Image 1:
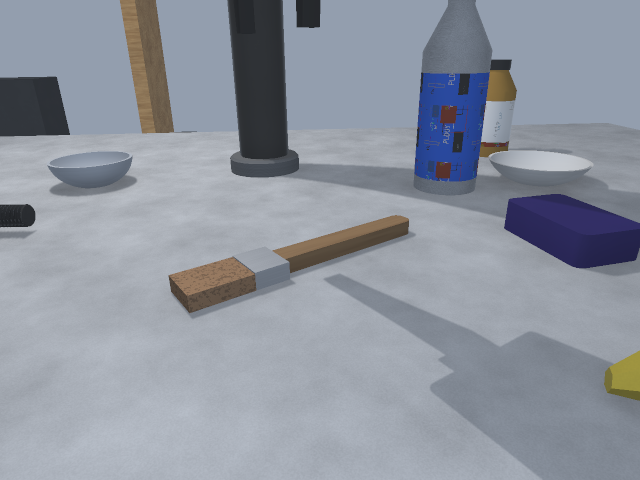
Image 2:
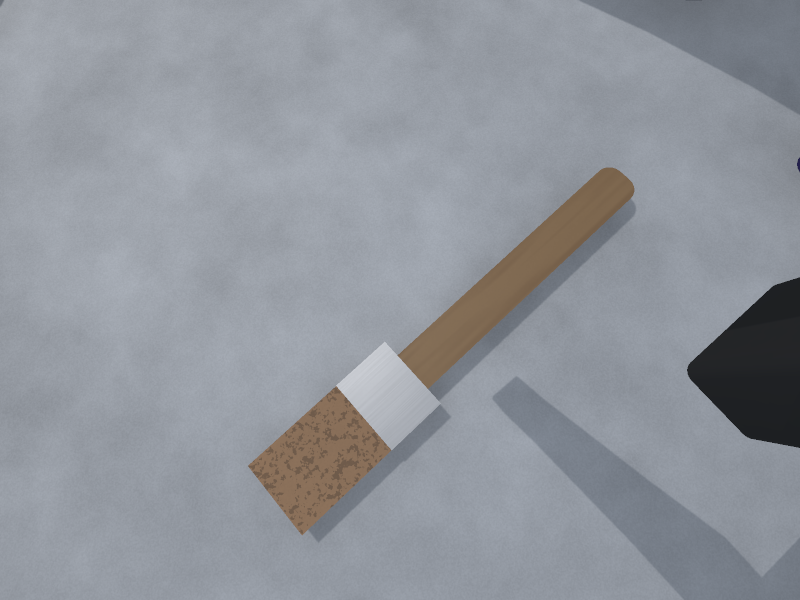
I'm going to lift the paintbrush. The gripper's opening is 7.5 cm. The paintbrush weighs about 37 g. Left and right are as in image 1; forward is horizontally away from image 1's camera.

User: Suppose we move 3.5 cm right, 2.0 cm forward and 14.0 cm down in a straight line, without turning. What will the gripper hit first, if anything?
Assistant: Nothing
